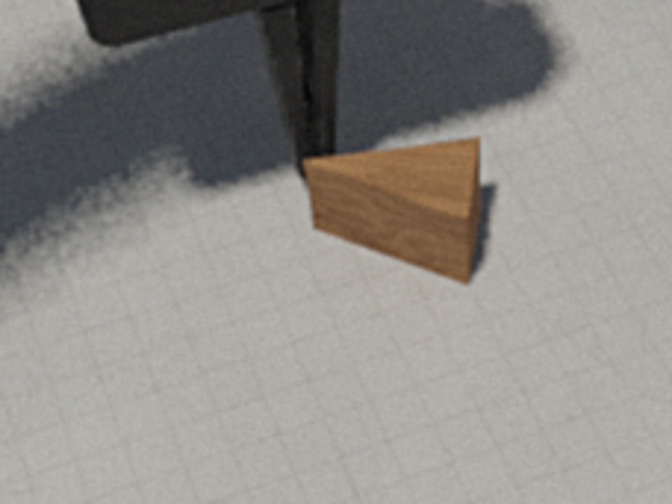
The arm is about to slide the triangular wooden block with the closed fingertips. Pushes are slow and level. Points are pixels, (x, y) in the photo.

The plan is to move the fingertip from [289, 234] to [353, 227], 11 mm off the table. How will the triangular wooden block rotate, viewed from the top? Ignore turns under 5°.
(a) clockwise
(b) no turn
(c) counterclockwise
a
